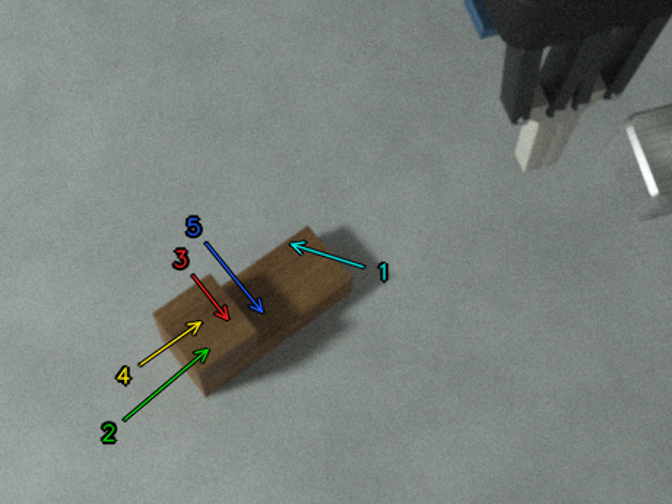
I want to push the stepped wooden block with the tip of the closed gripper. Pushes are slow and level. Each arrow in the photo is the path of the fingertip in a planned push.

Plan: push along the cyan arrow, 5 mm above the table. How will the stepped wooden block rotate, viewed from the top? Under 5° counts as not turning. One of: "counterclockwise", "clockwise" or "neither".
counterclockwise
